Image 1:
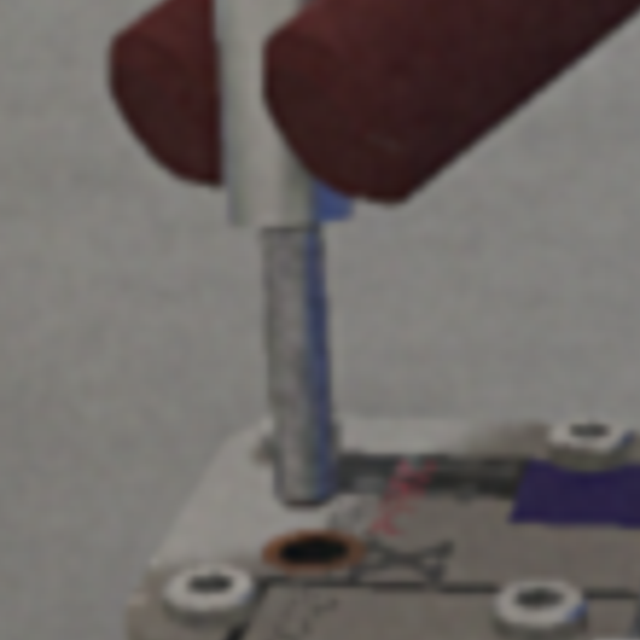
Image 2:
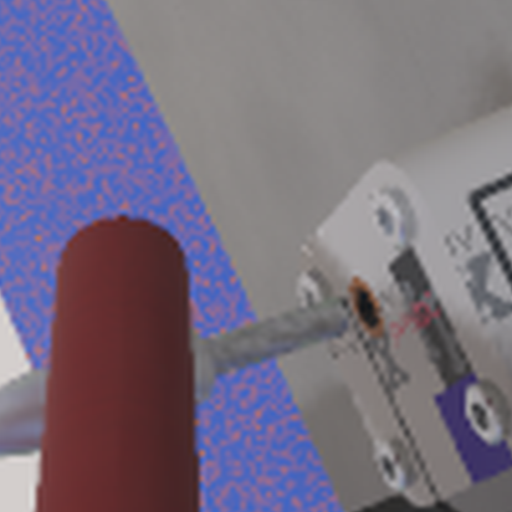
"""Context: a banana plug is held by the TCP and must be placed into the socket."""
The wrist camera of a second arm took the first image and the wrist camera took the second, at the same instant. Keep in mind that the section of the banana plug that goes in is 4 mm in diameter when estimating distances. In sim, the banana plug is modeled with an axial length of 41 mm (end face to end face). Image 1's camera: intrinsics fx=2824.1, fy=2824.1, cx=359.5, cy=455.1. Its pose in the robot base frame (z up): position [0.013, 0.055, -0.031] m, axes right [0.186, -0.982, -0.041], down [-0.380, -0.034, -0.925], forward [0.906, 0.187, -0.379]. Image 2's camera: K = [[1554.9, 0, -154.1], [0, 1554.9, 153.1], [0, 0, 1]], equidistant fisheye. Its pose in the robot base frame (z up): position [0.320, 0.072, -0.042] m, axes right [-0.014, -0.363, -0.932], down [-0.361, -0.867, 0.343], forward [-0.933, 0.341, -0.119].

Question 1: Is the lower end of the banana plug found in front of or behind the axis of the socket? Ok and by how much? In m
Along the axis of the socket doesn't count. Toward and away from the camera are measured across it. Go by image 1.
0.000 m
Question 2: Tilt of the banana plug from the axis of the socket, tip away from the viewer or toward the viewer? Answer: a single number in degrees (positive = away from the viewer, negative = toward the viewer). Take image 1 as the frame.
-12
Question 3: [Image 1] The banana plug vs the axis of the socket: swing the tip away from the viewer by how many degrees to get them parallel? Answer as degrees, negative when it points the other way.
12
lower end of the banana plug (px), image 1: (306, 504)
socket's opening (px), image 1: (313, 551)
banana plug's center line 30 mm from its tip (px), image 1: (280, 23)
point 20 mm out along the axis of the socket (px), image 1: (298, 250)
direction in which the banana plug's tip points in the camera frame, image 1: [0.05, 0.98, 0.17]
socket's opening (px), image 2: (366, 307)
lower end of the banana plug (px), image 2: (341, 314)
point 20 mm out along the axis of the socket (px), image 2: (195, 382)
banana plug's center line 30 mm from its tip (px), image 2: (83, 398)
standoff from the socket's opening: 0.003 m
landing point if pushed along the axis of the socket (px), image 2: (366, 303)
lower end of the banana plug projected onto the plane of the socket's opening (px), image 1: (308, 548)
